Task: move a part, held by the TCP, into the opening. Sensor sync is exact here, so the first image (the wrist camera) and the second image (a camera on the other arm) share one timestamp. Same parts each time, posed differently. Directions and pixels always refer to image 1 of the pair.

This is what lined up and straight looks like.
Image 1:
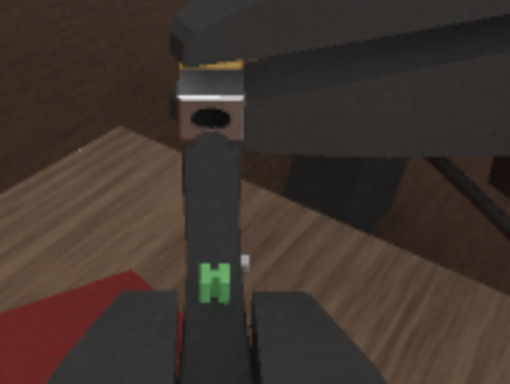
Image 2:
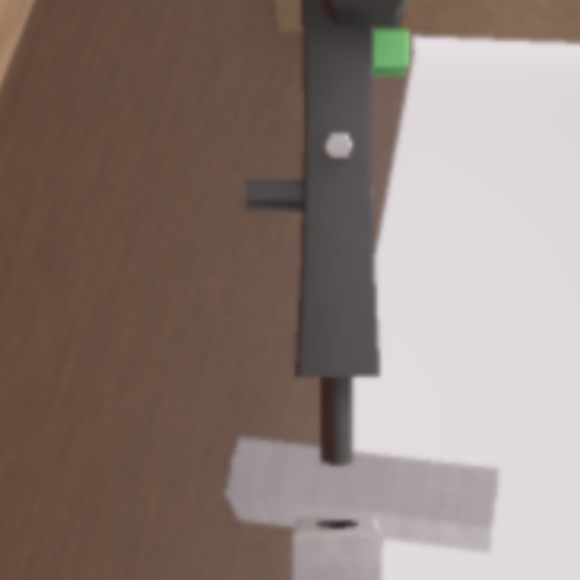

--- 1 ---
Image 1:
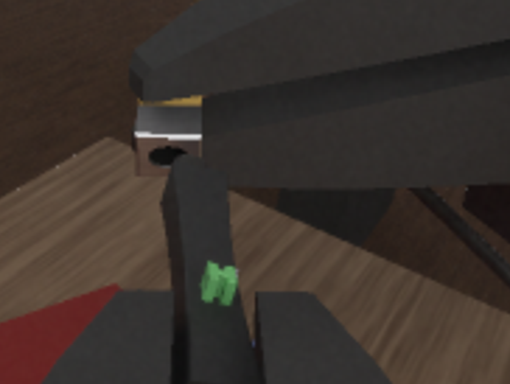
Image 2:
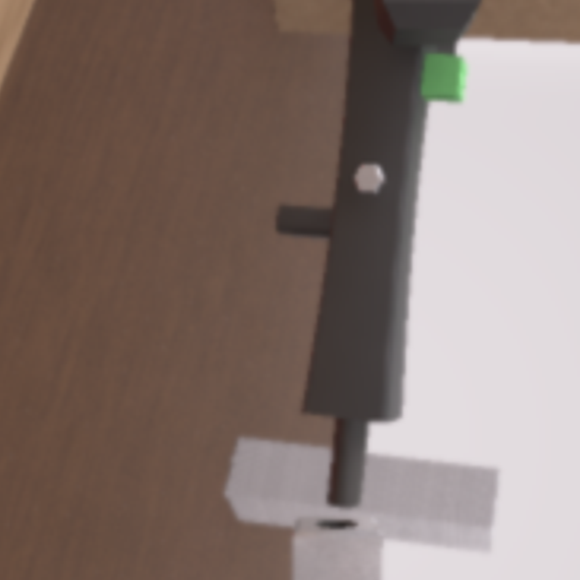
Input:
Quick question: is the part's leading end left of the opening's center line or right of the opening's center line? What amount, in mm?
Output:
3.1 mm right
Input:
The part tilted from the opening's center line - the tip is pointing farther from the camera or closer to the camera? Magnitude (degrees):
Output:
6.0 degrees farther
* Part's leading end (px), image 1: [191, 163]

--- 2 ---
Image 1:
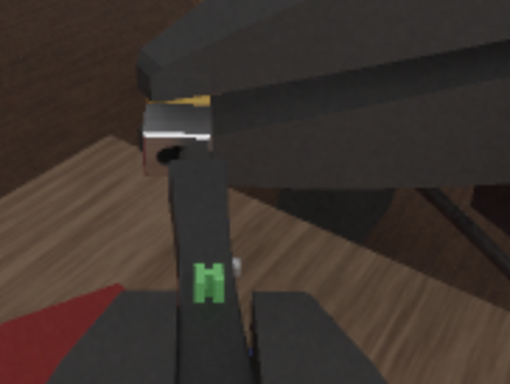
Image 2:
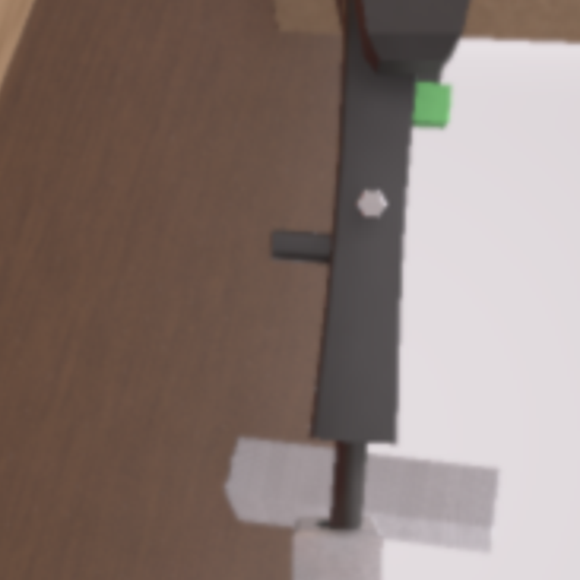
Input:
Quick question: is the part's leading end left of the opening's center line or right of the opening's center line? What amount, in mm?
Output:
2.5 mm right
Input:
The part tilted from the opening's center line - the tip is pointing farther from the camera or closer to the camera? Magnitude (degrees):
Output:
4.0 degrees farther
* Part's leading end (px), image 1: [195, 154]
